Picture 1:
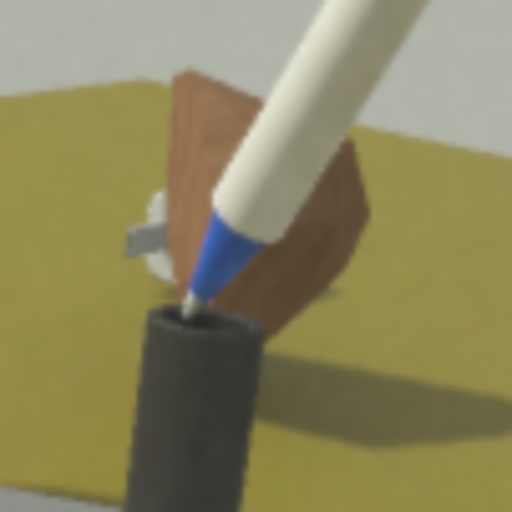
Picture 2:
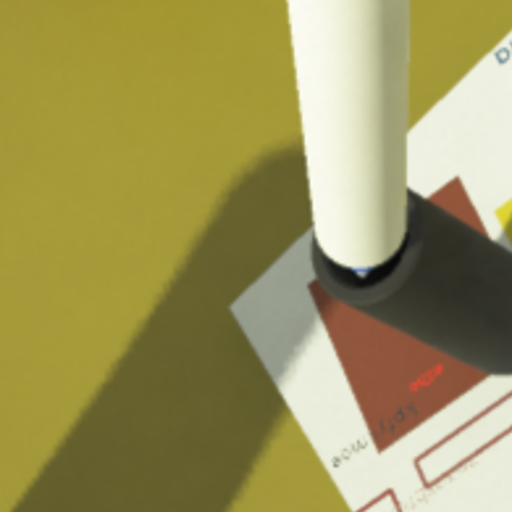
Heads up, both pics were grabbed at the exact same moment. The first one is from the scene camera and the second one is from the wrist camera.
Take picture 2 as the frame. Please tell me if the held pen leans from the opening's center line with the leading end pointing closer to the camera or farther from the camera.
farther

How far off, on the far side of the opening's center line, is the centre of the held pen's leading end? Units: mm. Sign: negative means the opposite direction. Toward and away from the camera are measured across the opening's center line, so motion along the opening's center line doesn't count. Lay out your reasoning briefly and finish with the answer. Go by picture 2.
Picture 2: leading end at [362, 271], opening at [365, 238]
Picture 1: leading end at [184, 318], opening at [207, 319]
Let g be the gap along the axis, d the offset away from picture 2's camera, and s the offset downward in picture 2
s ≈ 3.5 mm
In picture 2 it looks -1.6 mm out along the axis: 0.57 g + 0.82 d - 0.01 s = -1.6
In picture 1 it looks -0.3 mm out along the axis: 0.97 g + 0.22 d - 0.05 s = -0.3
Solving: g = 0.4 mm, d = -2.2 mm
Answer: -2.2

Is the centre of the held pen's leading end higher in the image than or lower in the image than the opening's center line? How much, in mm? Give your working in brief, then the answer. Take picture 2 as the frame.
Leading end at [362, 271], opening at [365, 238]
Gap along the axis ≈ 0.4 mm
Pushed straight in, it lands at [364, 272]
Its miss has a component of 30.0 px down in the image
Scale that way ≈ 8.56 px/mm
Offset = 30.0 / 8.56 = 3.5 mm
Answer: 3.5 mm lower
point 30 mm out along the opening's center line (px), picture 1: [237, 87]
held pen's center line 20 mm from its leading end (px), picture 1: [255, 201]
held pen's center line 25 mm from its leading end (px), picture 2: [359, 201]
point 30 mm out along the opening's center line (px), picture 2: [225, 160]
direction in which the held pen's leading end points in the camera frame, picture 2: [0.00, 0.51, 0.86]
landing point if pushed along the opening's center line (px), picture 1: [184, 321]

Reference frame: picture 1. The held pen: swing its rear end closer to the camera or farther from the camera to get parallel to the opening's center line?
farther

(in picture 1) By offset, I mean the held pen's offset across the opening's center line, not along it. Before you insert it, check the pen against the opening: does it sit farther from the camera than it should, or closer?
Closer
